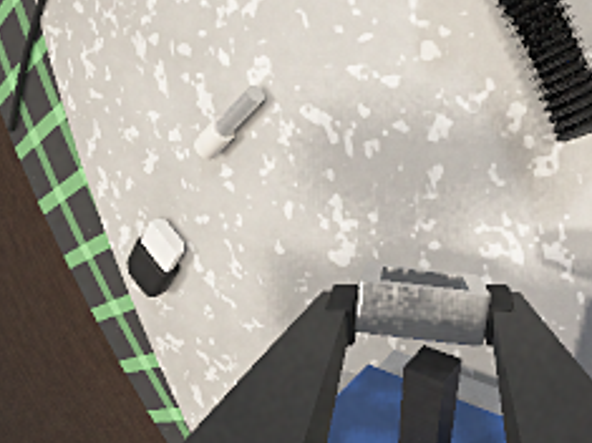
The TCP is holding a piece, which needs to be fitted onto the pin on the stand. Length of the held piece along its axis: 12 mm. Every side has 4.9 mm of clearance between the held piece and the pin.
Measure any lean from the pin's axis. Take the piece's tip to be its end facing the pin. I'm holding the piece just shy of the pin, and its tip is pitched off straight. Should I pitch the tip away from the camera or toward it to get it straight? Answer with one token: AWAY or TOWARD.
AWAY

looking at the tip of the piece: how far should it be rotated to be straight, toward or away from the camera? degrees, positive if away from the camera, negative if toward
+22°

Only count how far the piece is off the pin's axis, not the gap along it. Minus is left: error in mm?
-4.8 mm

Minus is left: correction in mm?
4.8 mm
